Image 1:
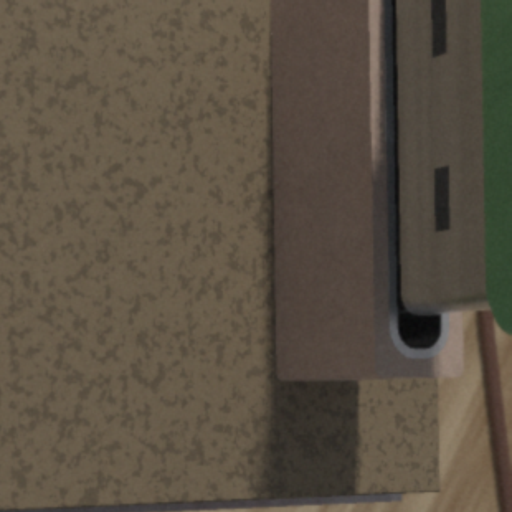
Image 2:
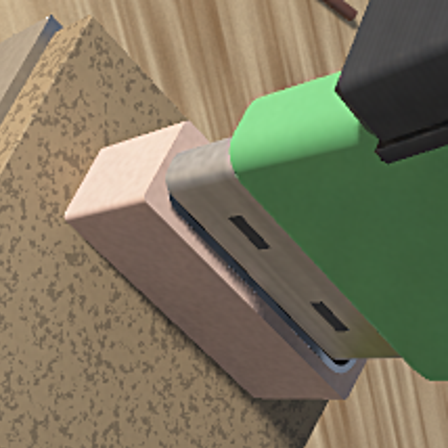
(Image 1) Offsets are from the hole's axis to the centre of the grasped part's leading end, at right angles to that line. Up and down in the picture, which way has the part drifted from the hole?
Up
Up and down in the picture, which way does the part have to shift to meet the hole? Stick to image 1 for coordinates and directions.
Down
